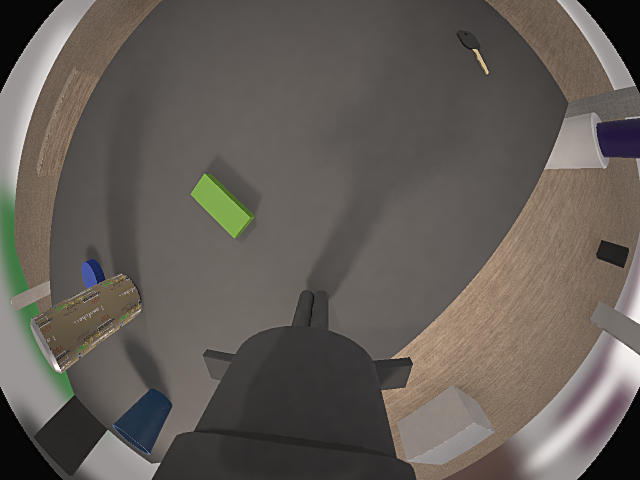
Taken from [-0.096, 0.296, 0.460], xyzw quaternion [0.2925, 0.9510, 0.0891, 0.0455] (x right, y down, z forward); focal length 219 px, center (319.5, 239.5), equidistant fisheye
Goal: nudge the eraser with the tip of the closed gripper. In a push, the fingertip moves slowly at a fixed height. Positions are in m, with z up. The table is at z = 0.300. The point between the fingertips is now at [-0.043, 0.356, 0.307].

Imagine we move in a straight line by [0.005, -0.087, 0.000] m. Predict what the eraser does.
It slides, and turns counterclockwise by about 10° (seen from above).

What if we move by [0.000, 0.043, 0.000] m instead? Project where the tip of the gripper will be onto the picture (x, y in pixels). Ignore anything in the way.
[343, 337]

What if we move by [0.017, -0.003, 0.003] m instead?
[293, 310]

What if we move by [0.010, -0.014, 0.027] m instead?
[287, 311]

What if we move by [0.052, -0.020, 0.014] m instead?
[243, 320]

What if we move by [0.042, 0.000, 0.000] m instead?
[273, 324]
